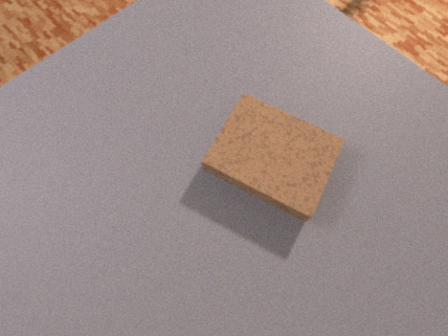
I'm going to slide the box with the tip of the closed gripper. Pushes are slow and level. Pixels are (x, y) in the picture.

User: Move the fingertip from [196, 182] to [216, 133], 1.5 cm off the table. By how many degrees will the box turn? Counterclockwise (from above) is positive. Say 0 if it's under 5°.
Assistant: -29
